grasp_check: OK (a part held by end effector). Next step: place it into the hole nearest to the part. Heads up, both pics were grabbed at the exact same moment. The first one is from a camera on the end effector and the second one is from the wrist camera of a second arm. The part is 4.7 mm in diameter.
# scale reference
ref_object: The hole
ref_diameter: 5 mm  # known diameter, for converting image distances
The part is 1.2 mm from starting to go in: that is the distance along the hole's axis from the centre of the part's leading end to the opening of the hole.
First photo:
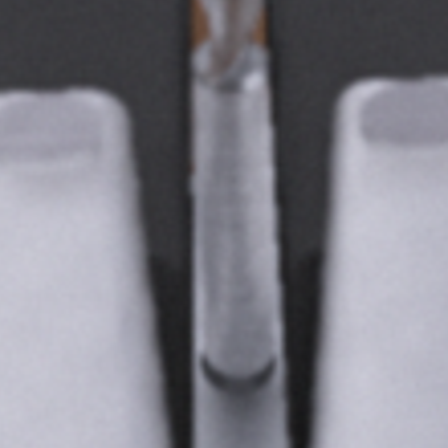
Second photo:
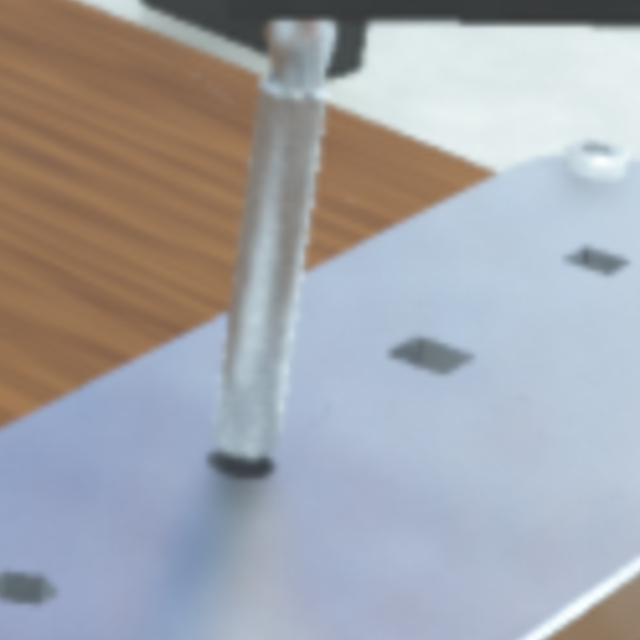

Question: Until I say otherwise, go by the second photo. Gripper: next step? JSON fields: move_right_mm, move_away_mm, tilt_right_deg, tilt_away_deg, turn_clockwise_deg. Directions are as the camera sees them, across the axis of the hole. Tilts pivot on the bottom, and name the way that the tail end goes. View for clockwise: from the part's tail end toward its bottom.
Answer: {"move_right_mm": 0.0, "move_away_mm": -0.1, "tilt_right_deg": 0, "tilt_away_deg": 0, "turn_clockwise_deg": 0}

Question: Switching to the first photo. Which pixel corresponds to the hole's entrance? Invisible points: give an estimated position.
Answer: (238, 361)

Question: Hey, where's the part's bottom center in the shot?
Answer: (239, 349)

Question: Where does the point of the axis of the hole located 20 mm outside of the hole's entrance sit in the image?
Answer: (232, 157)

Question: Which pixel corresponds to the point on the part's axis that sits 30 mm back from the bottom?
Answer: (228, 31)

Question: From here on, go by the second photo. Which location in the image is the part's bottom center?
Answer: (244, 448)

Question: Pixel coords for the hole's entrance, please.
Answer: (241, 463)

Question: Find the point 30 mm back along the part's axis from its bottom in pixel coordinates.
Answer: (298, 48)

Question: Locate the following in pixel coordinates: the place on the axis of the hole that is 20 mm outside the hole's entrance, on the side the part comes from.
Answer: (277, 201)

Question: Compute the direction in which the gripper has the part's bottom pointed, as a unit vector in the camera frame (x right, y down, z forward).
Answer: [-0.12, 0.89, 0.44]

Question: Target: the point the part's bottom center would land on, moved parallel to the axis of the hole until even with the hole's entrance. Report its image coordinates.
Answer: (241, 462)

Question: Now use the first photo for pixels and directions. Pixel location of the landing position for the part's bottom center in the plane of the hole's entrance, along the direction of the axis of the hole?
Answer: (240, 360)
